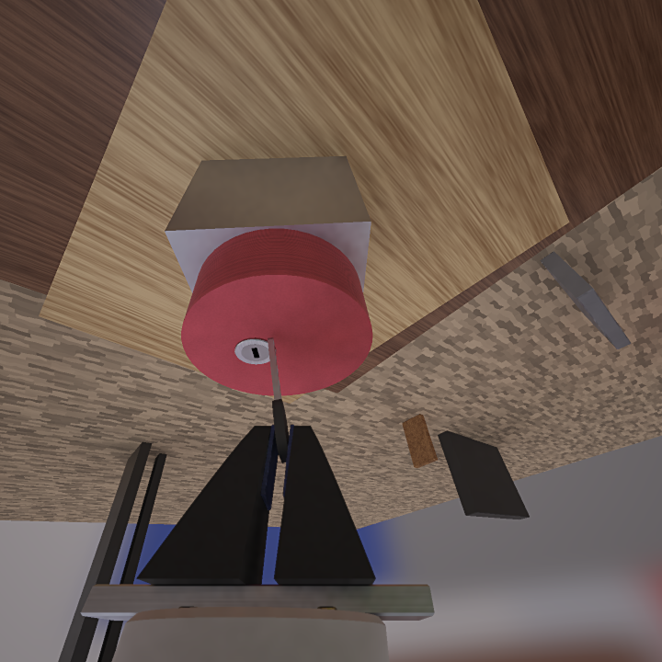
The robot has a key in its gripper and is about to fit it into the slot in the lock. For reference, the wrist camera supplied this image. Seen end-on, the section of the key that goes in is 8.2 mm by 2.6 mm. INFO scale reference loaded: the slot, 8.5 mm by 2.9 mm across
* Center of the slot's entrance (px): (255, 352)
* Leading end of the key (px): (270, 339)
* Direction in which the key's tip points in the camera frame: [-0.22, -0.79, 0.57]
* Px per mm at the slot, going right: 2.0
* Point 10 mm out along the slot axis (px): (254, 369)
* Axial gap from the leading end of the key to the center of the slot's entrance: 2 mm
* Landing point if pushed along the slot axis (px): (270, 336)
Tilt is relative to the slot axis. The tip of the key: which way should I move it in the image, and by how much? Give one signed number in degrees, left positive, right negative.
-8°
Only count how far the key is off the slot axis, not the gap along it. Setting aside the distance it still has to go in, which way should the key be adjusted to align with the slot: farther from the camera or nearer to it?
Farther
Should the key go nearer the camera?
No
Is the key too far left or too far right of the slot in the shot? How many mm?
Right, 7 mm
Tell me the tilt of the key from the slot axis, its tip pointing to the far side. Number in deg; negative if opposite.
-5
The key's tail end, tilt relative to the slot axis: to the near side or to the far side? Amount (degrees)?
Far side, 5 degrees
